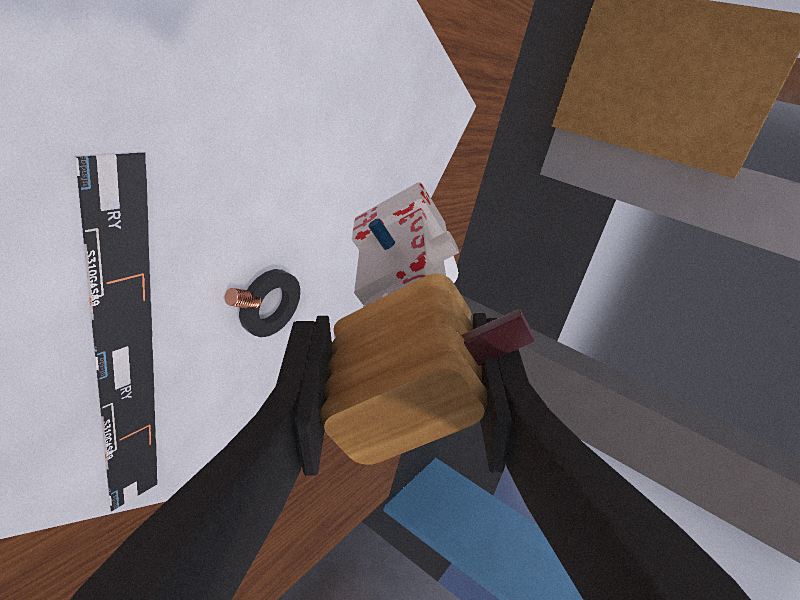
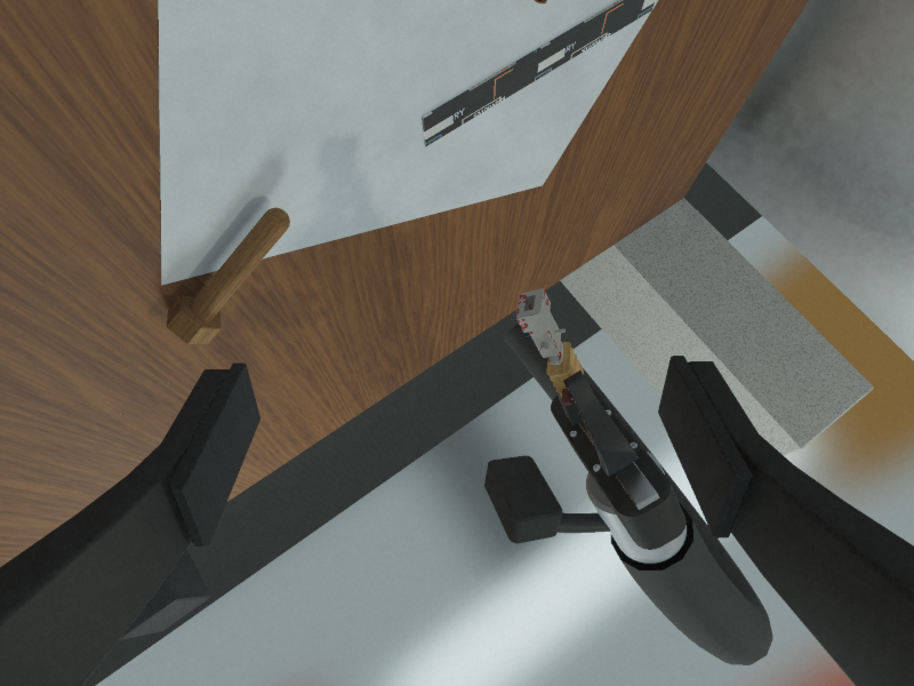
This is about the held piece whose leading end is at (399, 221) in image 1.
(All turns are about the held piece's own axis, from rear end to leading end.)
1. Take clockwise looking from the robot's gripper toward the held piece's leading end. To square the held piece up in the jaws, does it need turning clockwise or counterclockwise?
Clockwise
